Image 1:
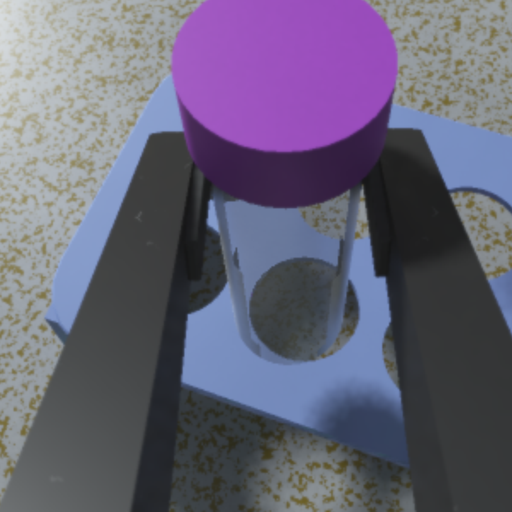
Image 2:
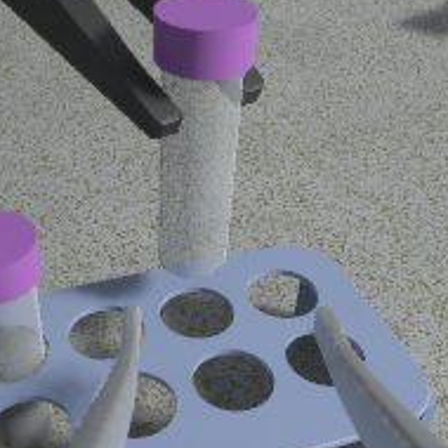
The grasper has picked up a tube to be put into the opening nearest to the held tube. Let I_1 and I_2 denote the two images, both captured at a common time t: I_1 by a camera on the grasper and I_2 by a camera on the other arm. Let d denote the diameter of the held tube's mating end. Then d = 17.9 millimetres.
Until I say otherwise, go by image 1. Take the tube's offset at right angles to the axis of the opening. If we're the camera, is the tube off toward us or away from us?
toward us

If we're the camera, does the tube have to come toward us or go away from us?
away from us

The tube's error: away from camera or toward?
Toward the camera.

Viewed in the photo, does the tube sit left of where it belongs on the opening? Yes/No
Yes
